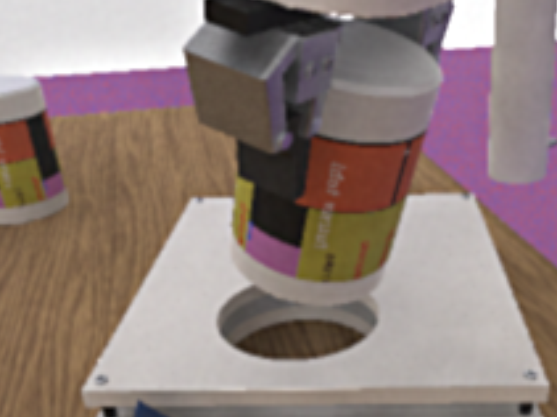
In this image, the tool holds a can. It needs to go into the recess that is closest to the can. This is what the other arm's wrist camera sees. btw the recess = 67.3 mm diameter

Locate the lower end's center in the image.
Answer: [307, 257]

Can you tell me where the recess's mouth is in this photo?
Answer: [298, 313]

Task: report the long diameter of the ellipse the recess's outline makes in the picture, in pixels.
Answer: 162 px

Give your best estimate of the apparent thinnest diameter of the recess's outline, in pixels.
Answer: 85 px

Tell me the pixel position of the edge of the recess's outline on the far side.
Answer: [296, 275]

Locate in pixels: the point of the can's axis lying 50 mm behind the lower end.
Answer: [331, 141]

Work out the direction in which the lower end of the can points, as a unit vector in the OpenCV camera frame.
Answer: [-0.21, 0.75, 0.63]

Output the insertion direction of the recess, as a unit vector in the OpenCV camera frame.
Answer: [0.01, 0.86, 0.51]

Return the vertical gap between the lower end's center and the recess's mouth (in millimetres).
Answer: 28.0 mm

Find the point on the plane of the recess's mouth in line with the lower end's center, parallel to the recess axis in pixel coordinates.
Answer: [311, 318]

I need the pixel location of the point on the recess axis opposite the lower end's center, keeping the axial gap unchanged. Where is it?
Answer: [294, 253]

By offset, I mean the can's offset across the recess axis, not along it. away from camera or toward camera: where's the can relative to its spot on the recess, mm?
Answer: toward camera, 4.9 mm

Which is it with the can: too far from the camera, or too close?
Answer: Too close to the camera, 4.9 mm.

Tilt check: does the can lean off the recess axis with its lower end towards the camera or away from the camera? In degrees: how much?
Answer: away, 10 degrees

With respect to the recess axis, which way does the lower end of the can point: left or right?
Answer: left

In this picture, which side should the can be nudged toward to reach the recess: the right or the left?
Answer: It should be nudged toward the left.

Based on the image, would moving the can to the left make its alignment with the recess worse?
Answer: No
